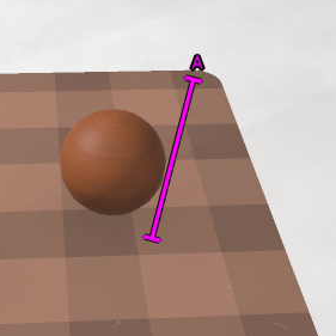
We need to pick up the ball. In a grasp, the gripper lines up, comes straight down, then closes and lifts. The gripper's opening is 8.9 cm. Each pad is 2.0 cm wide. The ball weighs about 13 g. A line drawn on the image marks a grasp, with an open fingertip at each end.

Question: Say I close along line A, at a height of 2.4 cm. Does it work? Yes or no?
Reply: No
